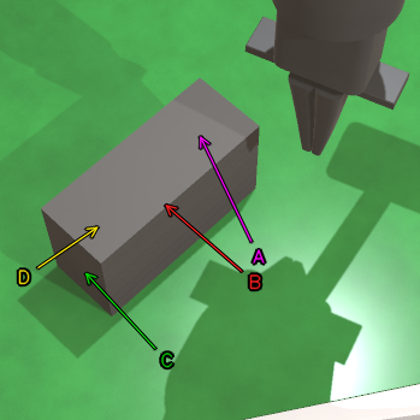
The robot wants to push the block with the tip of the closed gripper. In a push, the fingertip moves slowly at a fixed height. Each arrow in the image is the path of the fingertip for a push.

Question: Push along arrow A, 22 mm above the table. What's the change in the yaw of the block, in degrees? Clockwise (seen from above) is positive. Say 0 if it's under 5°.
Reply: -38

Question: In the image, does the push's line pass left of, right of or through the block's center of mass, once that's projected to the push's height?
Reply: Right of it

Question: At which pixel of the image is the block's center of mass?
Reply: [155, 197]

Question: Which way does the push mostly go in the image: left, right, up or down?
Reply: up

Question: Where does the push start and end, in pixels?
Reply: From [251, 241] to [200, 137]
